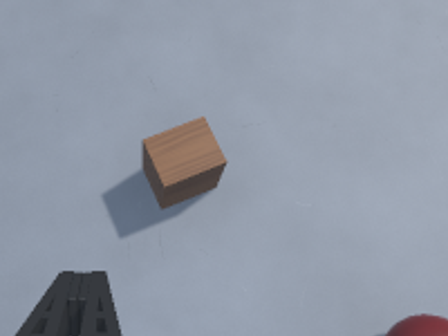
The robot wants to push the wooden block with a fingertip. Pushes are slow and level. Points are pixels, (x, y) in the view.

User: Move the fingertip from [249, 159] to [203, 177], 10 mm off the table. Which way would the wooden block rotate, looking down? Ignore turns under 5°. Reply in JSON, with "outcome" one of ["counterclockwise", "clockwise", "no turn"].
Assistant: {"outcome": "clockwise"}
